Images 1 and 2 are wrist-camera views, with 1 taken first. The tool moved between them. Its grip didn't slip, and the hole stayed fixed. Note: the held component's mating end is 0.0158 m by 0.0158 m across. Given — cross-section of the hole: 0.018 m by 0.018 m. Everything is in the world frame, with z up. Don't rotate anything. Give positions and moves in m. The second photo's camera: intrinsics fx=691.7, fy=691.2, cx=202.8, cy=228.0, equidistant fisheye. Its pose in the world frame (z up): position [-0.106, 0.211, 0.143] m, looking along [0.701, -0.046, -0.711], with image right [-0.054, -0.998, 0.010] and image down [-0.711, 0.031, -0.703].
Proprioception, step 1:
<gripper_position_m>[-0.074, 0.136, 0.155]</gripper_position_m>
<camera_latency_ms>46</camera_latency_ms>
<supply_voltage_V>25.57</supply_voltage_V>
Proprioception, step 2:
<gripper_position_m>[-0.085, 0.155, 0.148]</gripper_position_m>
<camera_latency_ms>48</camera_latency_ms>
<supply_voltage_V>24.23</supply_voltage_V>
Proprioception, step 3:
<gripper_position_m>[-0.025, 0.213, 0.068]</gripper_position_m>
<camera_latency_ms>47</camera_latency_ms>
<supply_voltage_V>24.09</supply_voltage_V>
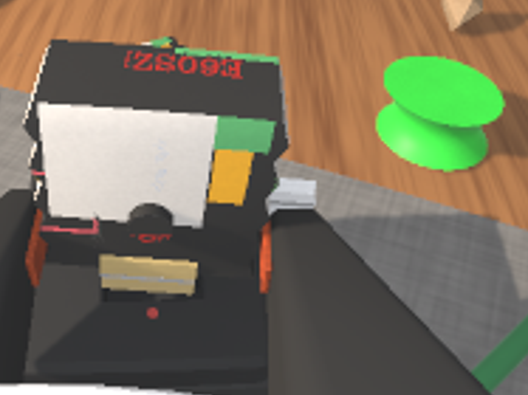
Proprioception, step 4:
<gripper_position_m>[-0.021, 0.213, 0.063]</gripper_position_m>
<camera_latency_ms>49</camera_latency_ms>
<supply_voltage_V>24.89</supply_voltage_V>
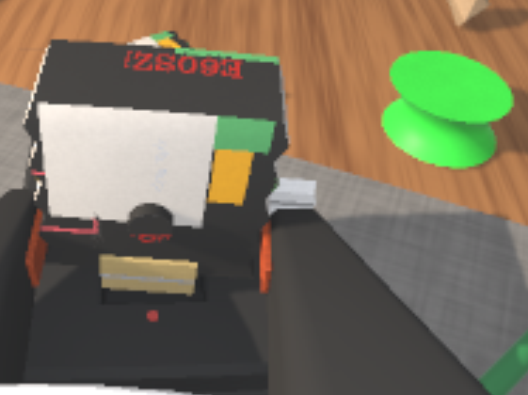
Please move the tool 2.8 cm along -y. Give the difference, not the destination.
[0.000, -0.028, 0.000]
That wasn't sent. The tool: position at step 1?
[-0.074, 0.136, 0.155]
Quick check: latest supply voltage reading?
24.89 V
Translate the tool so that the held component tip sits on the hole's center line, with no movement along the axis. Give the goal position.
[-0.021, 0.213, 0.063]
